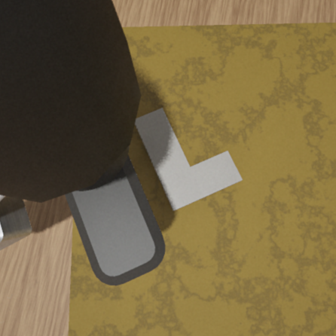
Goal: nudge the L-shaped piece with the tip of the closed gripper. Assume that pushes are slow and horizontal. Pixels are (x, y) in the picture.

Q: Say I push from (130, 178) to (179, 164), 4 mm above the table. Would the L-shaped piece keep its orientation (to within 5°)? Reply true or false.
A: true

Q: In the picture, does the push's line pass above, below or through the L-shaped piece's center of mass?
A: Through it

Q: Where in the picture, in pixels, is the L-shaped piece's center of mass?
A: (181, 163)

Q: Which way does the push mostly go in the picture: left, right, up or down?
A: right
